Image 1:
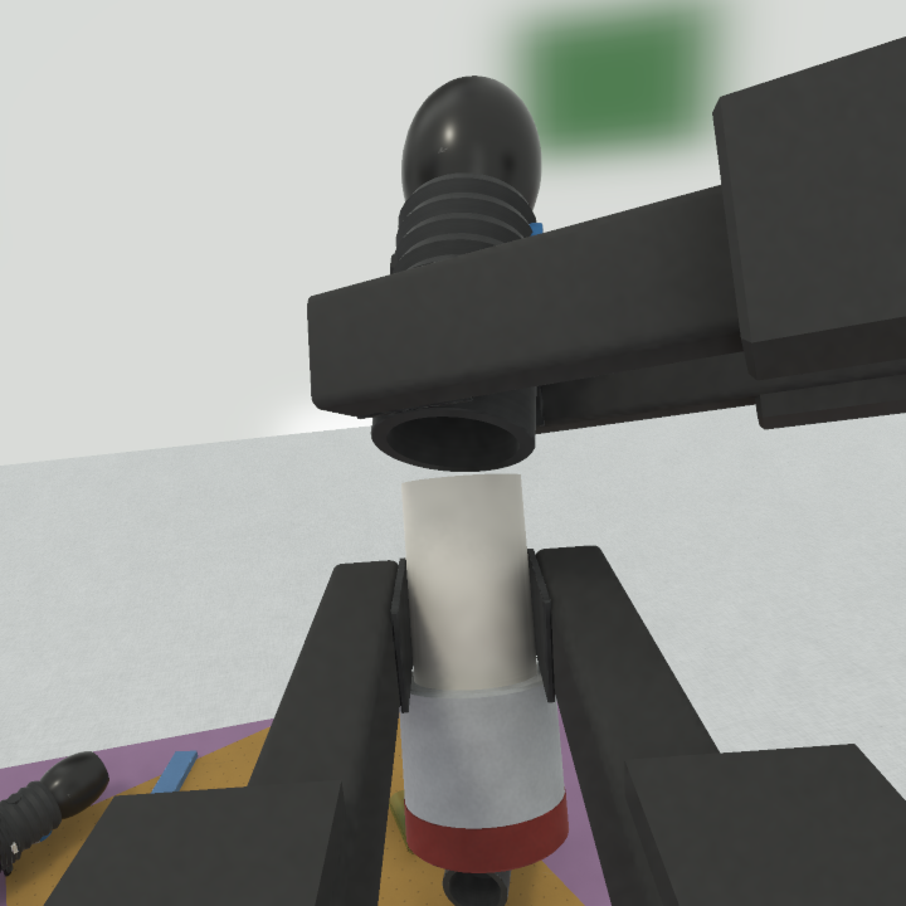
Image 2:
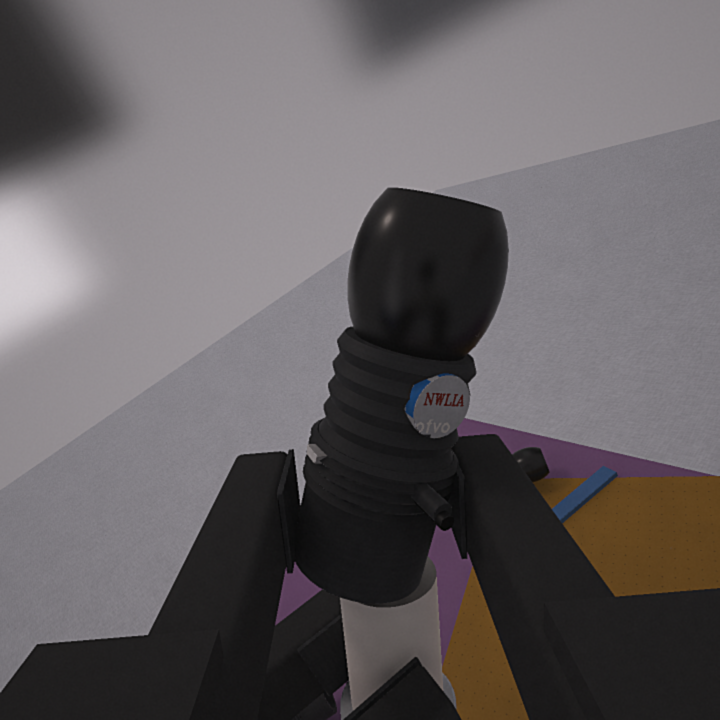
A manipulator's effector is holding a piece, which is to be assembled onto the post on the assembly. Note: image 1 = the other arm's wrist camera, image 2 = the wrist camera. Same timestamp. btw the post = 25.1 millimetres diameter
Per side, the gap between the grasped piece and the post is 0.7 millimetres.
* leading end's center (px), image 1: (452, 444)
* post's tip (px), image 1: (461, 479)
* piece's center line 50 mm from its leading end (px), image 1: (466, 240)
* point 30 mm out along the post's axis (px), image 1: (450, 340)
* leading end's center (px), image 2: (357, 557)
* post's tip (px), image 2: (386, 573)
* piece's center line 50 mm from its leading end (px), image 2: (403, 367)
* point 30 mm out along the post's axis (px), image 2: (377, 465)
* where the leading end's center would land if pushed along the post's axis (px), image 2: (359, 580)
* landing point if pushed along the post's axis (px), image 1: (455, 477)
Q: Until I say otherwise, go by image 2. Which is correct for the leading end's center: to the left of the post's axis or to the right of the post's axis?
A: left
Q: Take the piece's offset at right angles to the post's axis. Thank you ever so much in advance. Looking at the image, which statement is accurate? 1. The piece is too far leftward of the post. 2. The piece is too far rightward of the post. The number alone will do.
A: 1
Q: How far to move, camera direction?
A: 2 mm away from the camera.
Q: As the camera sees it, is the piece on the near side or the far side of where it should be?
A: the near side
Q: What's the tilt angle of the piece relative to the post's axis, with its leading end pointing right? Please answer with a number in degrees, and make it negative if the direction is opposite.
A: -17
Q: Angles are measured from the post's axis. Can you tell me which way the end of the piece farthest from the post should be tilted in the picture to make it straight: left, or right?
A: Left
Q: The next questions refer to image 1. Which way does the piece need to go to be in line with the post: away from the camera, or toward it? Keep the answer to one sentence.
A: It needs to go away from the camera.
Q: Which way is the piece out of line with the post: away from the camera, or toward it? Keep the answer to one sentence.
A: It is out of line toward the camera.
